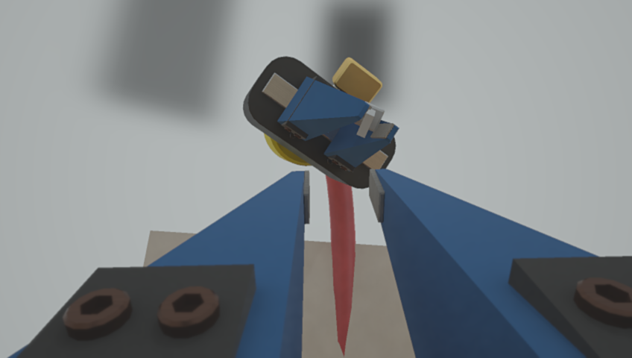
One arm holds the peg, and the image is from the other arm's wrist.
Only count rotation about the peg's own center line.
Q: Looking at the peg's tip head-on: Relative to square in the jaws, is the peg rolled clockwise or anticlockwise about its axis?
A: Anticlockwise
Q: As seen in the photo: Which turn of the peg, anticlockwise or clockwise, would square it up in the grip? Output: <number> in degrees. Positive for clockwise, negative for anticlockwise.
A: 14
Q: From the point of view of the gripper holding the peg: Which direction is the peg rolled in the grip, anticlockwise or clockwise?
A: Clockwise
